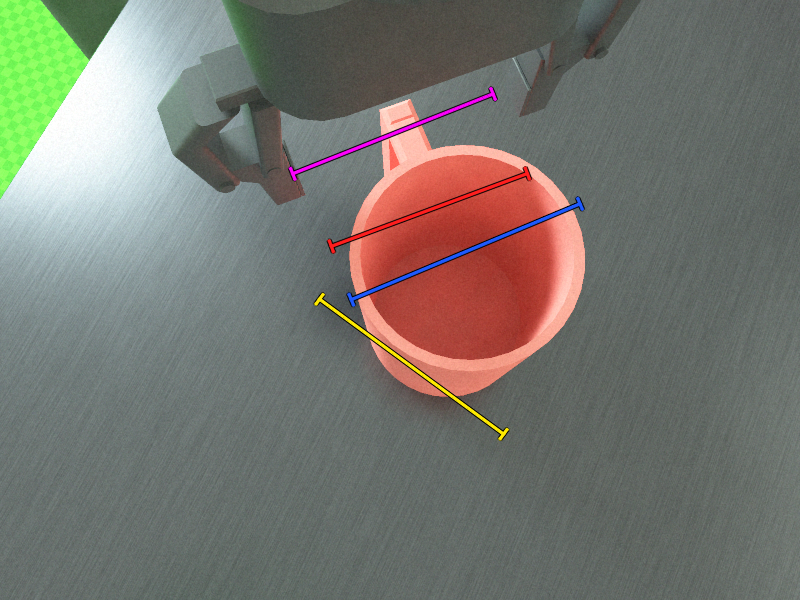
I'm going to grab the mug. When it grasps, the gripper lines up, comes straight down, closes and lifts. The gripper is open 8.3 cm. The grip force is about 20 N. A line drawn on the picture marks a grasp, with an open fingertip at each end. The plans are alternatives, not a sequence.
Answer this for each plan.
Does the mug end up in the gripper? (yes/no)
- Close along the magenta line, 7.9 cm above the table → yes
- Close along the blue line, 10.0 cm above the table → yes
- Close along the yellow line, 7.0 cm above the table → no
